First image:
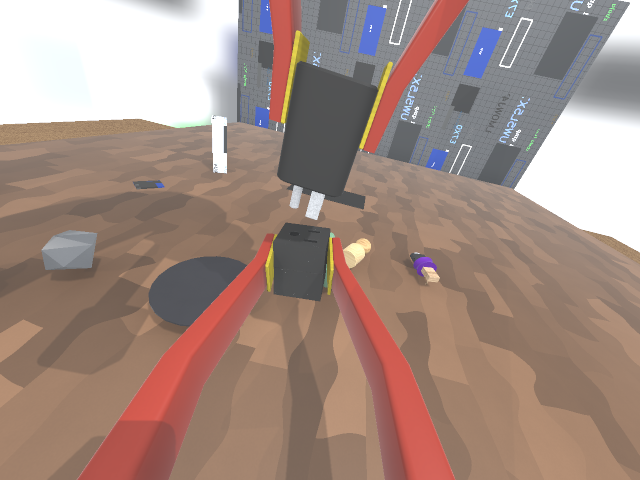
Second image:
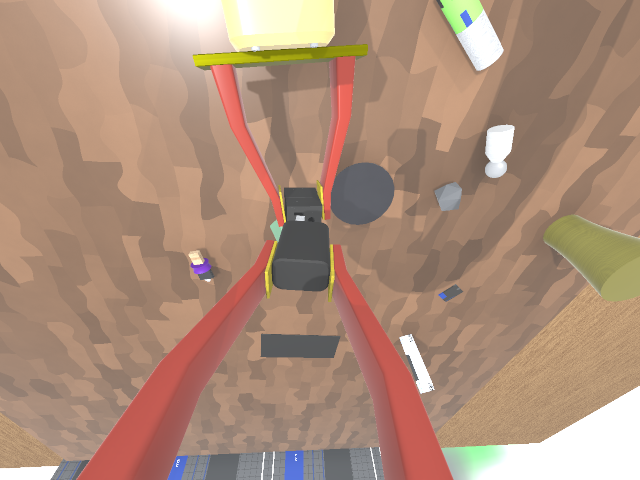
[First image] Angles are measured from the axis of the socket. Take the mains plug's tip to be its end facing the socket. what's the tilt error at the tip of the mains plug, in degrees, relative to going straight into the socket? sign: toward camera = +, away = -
-5°

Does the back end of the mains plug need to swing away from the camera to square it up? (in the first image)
Yes

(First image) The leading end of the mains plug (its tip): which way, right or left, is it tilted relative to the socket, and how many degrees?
Left, 11°

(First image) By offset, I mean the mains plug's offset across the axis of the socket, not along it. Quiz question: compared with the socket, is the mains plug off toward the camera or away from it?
Toward it
